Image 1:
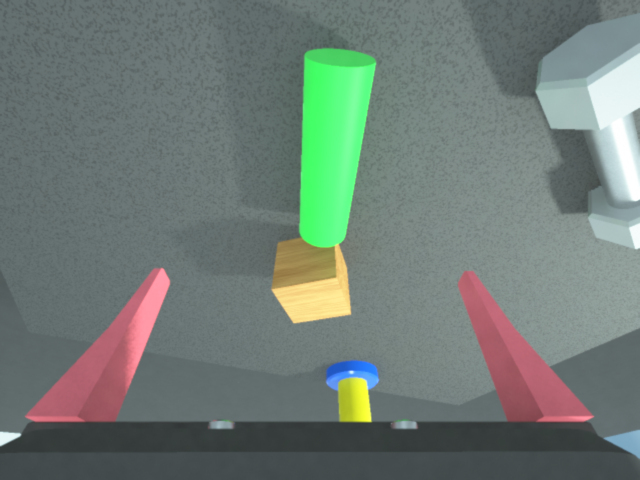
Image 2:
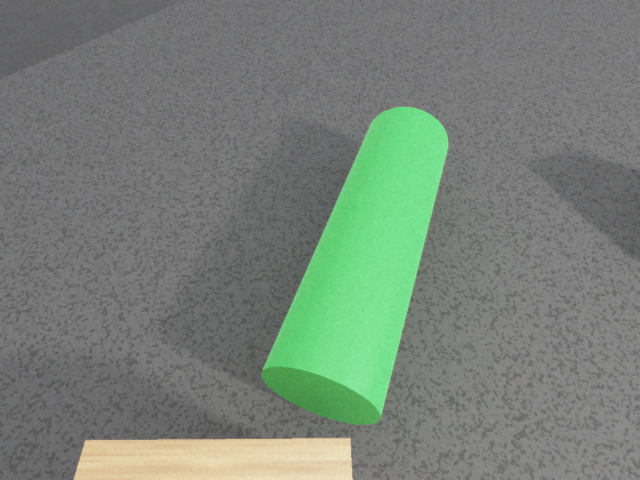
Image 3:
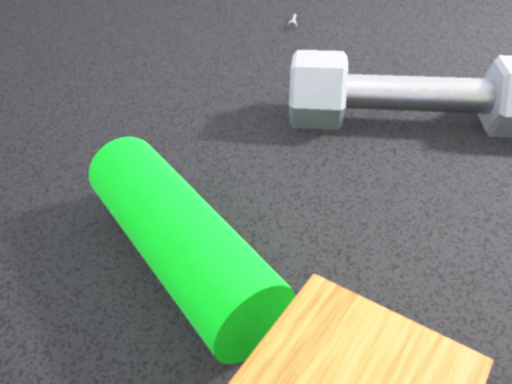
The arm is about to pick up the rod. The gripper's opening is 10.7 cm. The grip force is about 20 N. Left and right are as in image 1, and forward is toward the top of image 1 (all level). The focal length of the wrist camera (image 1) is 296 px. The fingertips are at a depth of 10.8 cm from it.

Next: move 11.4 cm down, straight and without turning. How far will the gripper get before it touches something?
All the way

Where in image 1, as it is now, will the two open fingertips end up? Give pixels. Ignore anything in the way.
[232, 135] and [399, 137]

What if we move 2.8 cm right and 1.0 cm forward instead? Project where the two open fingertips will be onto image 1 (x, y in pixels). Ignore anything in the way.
[238, 254] and [553, 257]

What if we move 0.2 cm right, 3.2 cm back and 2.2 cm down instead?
[210, 280] and [428, 282]
